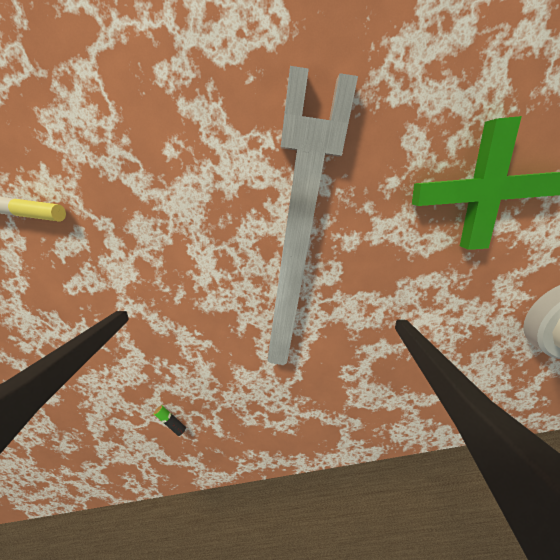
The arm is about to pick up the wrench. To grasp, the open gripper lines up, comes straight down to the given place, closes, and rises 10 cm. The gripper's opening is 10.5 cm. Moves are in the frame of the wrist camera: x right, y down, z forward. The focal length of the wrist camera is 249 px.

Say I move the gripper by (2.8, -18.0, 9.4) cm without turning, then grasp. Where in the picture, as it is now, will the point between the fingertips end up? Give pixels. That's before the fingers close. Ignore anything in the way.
(306, 66)

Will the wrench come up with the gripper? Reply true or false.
false
